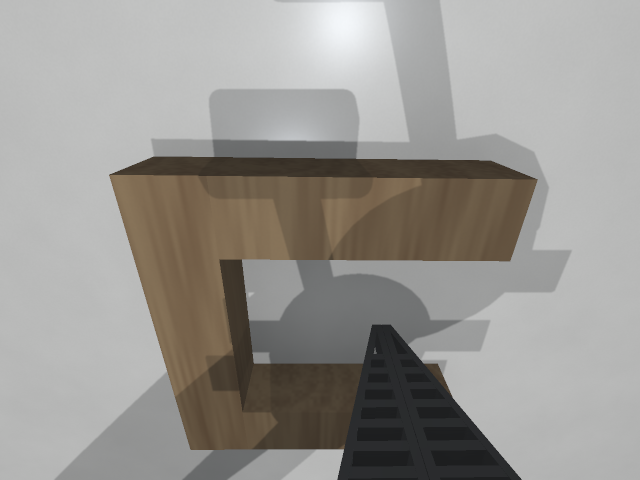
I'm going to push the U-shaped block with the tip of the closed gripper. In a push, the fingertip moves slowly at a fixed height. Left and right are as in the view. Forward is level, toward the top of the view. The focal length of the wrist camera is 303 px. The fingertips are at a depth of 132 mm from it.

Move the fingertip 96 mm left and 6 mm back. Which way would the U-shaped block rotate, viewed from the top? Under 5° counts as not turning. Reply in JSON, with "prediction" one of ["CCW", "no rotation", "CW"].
{"prediction": "no rotation"}

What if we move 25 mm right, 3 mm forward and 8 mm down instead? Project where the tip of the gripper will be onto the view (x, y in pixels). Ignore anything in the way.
(432, 313)

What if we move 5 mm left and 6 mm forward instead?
(369, 321)

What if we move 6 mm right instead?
(393, 331)

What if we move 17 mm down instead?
(372, 306)

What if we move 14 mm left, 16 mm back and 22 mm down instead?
(342, 324)

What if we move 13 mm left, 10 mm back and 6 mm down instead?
(348, 340)
